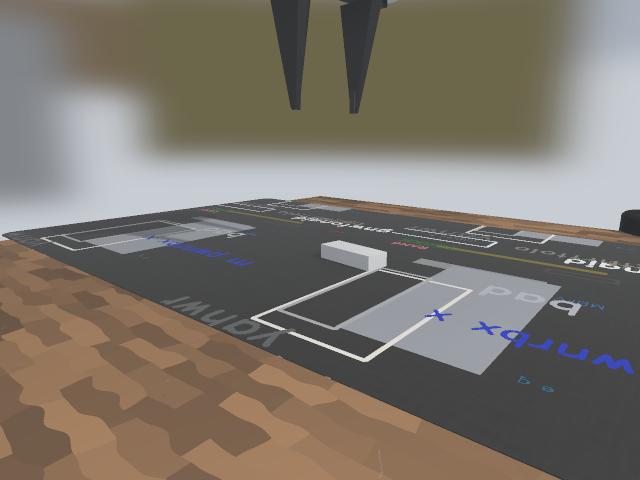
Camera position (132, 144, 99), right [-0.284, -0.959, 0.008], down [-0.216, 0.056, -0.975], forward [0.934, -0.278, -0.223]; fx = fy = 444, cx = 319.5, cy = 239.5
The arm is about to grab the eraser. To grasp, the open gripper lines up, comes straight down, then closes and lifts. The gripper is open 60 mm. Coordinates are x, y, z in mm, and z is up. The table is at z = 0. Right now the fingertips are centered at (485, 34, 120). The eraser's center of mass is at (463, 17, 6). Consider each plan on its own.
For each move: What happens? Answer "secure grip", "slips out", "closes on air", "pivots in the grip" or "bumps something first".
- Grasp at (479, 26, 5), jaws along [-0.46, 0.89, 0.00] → secure grip
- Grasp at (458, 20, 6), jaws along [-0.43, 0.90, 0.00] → secure grip
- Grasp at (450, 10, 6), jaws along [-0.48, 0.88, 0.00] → secure grip
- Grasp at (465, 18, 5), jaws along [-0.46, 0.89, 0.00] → secure grip
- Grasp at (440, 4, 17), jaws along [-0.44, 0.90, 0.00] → closes on air
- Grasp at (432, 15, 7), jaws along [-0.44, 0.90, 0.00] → slips out
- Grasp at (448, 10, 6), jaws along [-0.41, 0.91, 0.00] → secure grip
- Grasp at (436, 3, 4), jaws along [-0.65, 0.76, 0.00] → slips out
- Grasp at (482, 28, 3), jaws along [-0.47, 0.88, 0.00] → secure grip
